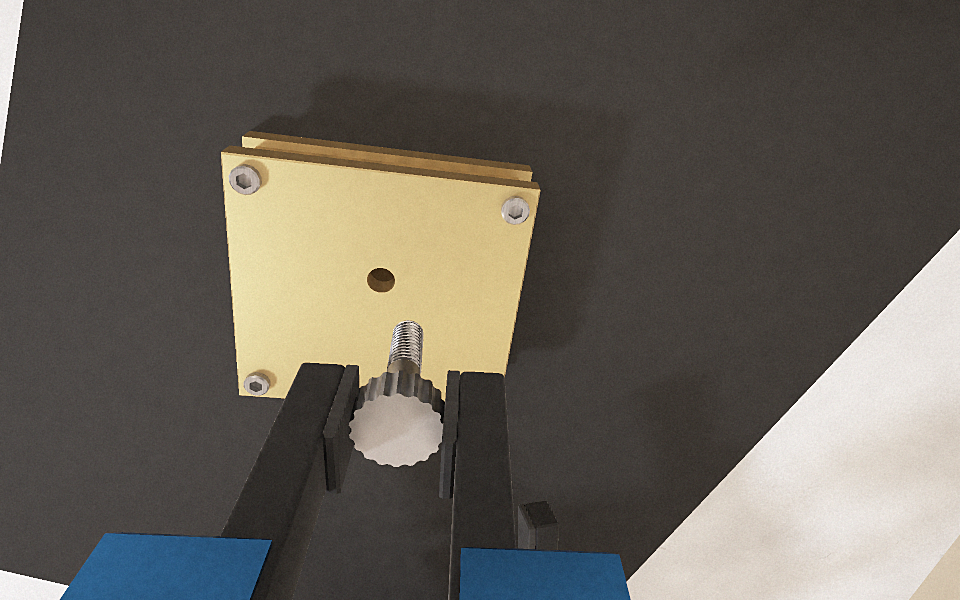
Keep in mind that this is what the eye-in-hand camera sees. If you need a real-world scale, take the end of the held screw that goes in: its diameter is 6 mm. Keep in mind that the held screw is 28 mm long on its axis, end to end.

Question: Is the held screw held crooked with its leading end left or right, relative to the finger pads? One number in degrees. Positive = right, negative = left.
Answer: -3
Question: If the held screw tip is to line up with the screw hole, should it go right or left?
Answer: Left
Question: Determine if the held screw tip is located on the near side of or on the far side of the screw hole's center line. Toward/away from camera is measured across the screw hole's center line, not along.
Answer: Near side
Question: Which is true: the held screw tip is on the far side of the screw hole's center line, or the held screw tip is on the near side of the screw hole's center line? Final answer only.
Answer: Near side
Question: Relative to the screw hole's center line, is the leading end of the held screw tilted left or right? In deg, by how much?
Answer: 0°
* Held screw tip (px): (408, 332)
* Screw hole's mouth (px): (381, 280)
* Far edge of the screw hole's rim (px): (379, 292)
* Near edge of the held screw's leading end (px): (410, 319)
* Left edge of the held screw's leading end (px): (393, 330)
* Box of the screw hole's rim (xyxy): [366, 267, 395, 292]
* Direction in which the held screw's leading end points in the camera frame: [-0.06, -0.47, 0.88]
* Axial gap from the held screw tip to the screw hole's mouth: 38.2 mm
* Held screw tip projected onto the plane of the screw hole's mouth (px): (417, 251)
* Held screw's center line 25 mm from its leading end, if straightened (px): (398, 419)
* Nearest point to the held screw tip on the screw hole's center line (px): (361, 367)
